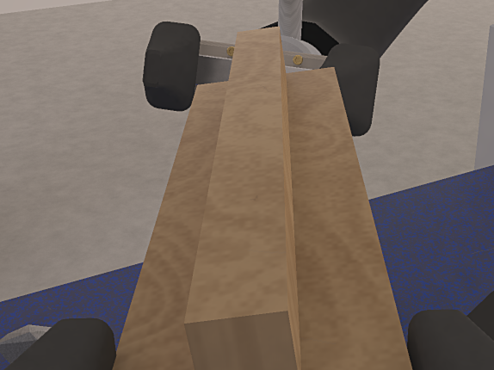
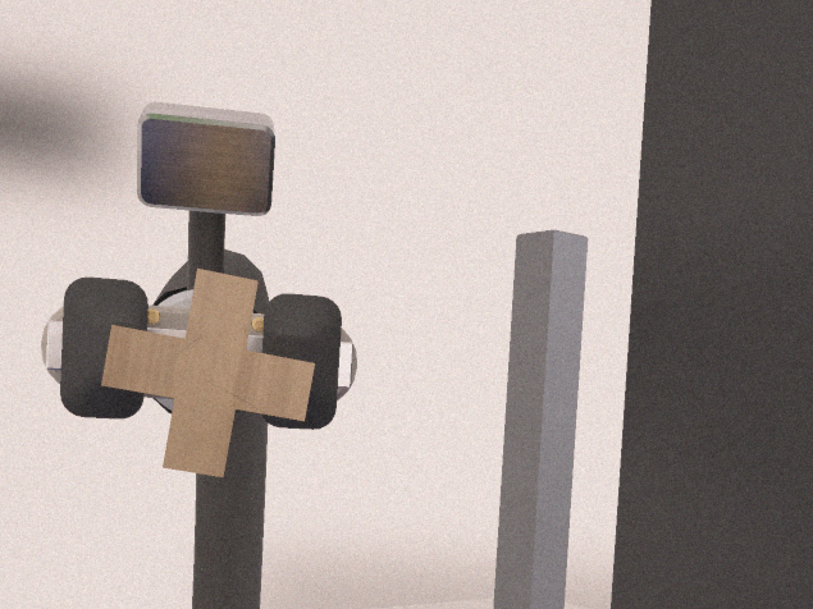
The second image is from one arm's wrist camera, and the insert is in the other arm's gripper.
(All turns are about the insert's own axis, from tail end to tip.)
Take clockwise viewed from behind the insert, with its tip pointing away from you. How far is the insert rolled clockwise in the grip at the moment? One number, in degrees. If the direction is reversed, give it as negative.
-7

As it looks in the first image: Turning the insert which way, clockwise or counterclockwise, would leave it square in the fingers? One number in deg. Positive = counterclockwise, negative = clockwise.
-7

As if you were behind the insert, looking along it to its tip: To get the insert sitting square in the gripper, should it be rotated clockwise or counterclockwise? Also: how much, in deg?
7° clockwise

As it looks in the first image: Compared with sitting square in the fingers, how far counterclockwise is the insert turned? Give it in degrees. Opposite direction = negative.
7
